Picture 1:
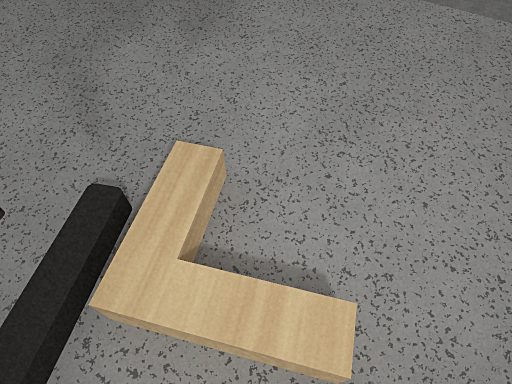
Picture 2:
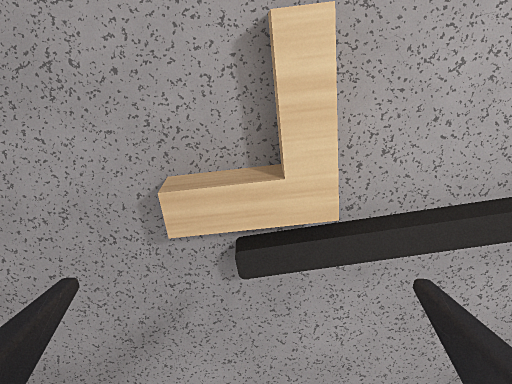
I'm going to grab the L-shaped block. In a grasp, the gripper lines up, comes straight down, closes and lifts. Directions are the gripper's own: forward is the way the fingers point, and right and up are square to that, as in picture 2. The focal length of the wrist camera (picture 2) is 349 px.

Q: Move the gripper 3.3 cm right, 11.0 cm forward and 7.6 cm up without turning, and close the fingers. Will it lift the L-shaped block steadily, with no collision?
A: Yes.

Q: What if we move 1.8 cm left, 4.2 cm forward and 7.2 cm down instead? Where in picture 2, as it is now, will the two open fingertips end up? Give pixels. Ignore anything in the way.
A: (108, 346) and (314, 346)

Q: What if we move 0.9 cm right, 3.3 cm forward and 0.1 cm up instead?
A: (140, 226) and (400, 227)
